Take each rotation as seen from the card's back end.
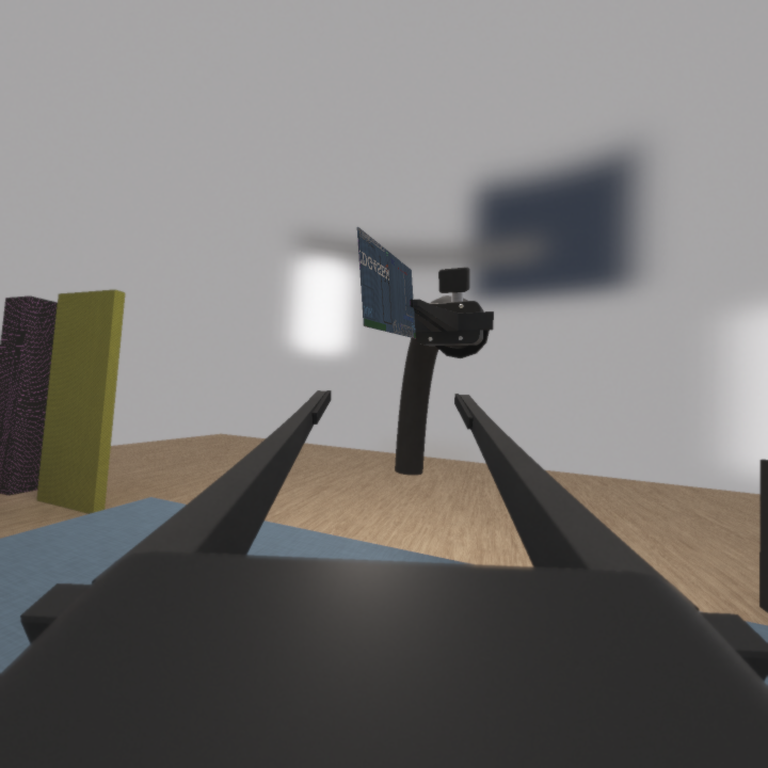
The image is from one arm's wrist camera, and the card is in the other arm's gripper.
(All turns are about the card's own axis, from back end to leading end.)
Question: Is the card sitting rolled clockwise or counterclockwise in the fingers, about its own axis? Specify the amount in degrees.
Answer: 5° clockwise
